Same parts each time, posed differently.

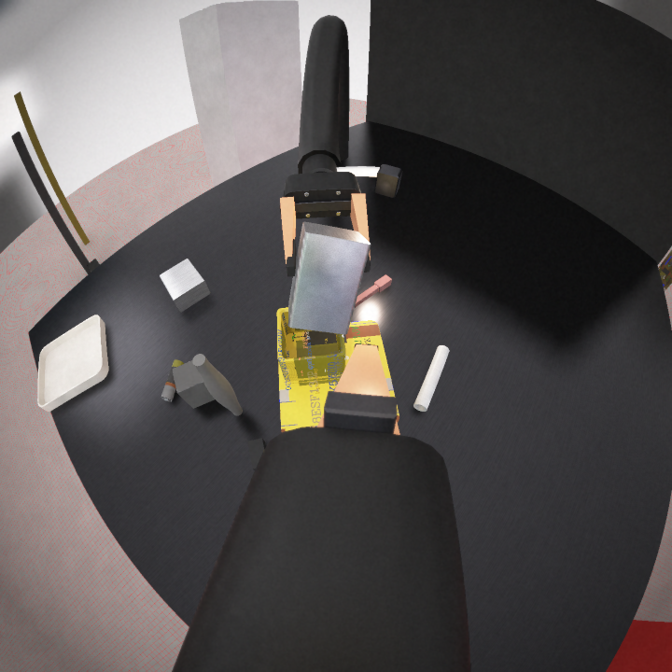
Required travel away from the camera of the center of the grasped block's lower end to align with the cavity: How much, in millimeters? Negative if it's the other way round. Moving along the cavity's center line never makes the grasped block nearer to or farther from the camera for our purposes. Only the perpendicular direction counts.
-0.1
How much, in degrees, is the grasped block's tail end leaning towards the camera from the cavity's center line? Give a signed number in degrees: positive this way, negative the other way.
-25

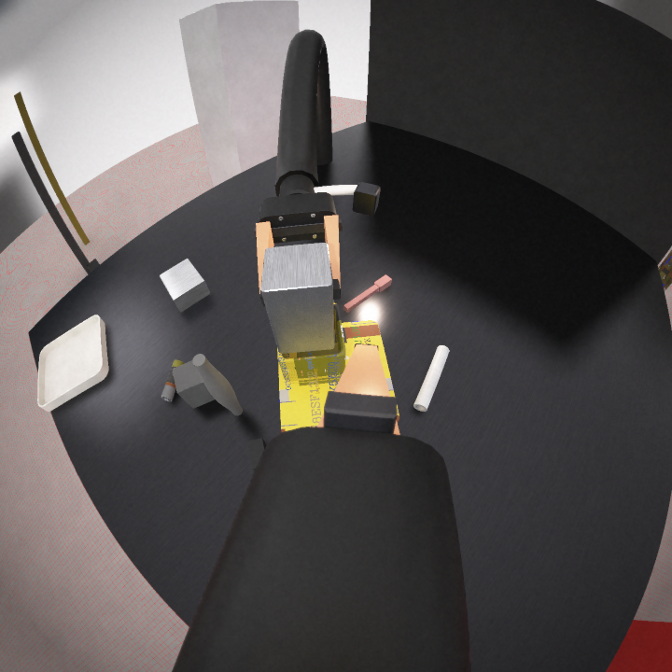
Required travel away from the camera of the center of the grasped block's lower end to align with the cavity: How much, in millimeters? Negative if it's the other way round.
0.2
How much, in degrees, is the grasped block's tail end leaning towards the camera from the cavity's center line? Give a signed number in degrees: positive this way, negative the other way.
-2

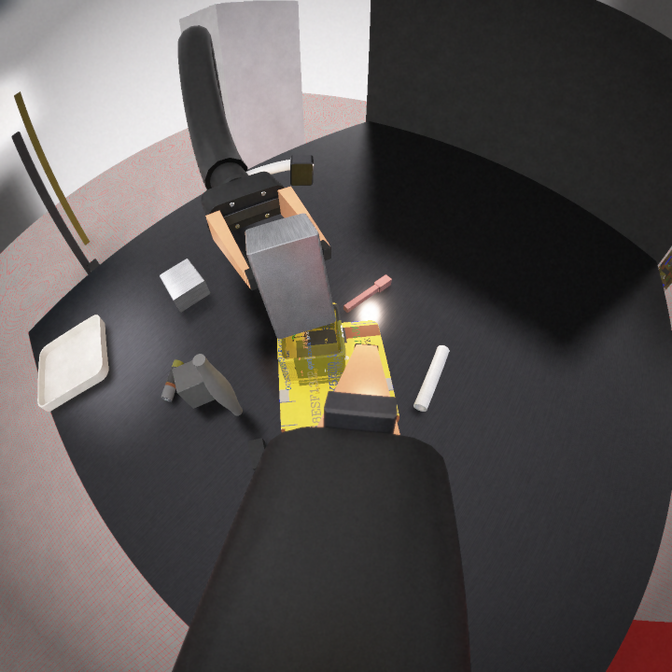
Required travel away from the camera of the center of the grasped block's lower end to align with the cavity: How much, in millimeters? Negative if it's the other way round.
0.1
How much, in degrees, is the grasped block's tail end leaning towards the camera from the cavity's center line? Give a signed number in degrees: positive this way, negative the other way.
-14

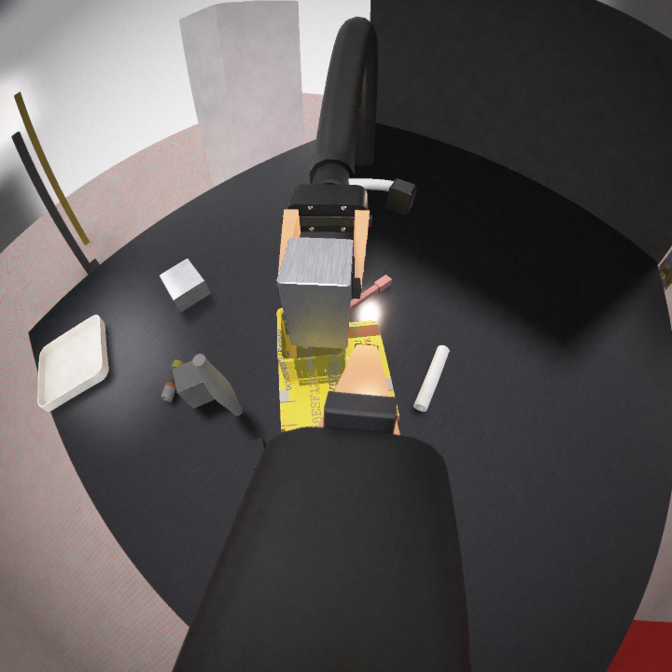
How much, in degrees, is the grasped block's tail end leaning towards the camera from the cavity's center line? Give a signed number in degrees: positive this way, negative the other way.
0

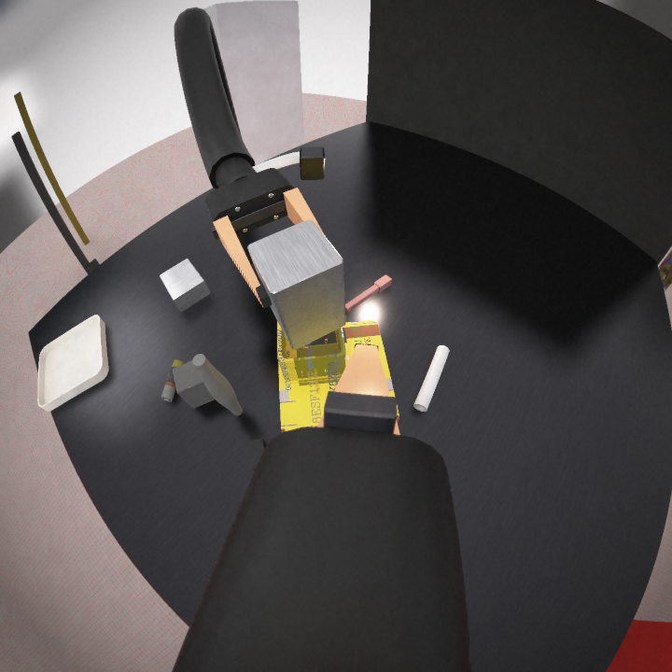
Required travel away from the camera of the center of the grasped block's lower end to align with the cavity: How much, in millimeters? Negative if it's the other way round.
3.0
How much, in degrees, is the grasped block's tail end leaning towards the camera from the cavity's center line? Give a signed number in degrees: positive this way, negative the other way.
5

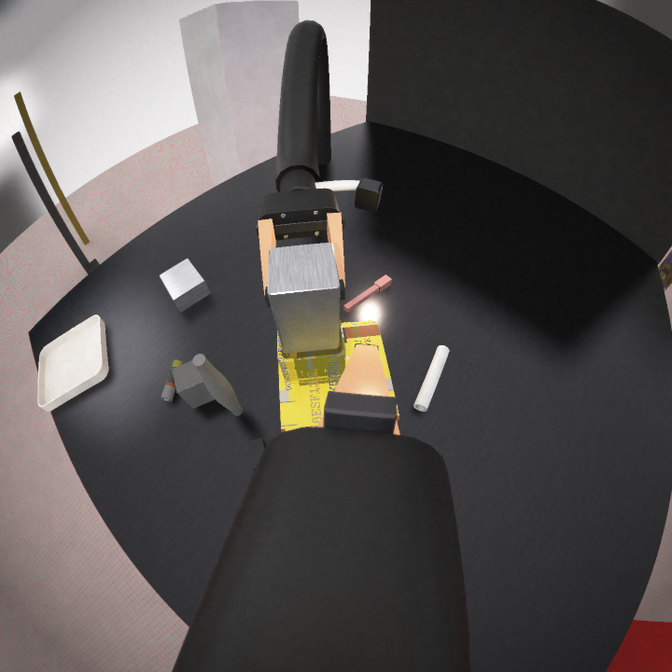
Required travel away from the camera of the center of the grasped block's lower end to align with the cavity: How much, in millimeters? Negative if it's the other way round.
0.0
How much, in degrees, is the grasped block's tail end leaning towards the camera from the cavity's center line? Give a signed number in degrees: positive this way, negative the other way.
0

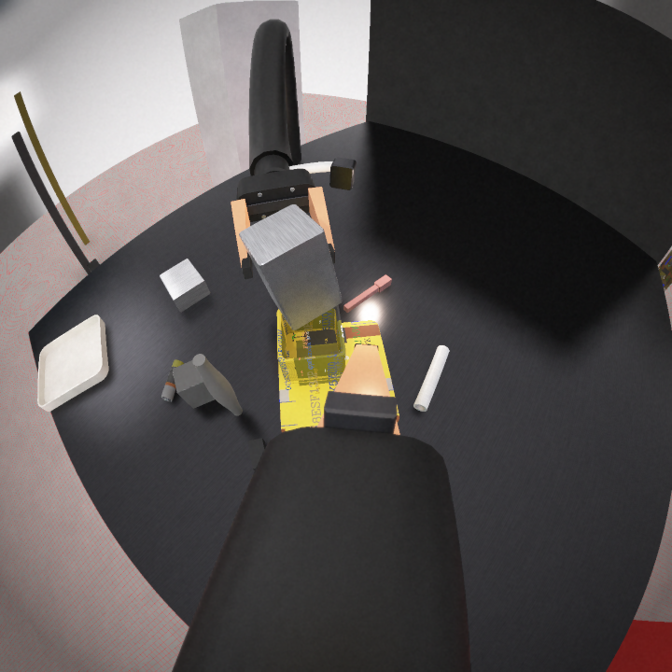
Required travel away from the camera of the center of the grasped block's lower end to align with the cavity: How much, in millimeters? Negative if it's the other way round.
-15.8
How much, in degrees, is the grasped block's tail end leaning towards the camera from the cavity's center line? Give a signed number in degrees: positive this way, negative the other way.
0

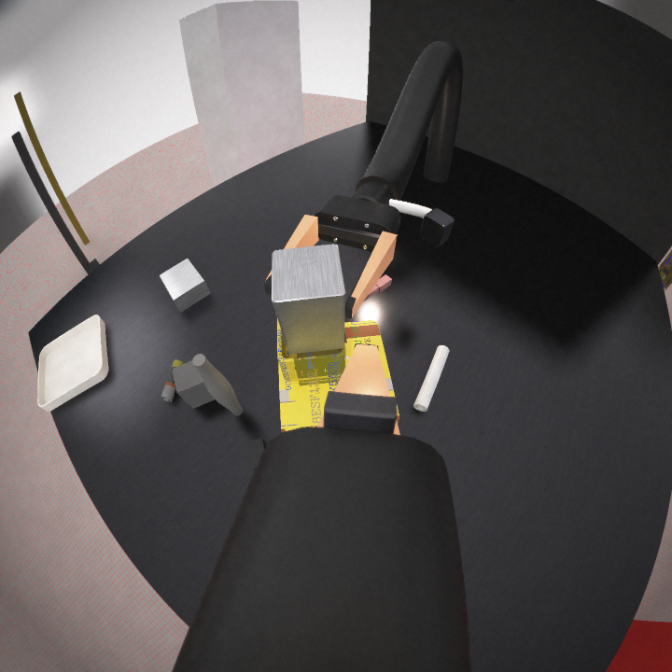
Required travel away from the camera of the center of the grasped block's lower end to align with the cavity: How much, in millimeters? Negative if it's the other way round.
0.7
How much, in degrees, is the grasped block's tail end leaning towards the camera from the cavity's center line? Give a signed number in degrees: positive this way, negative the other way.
4
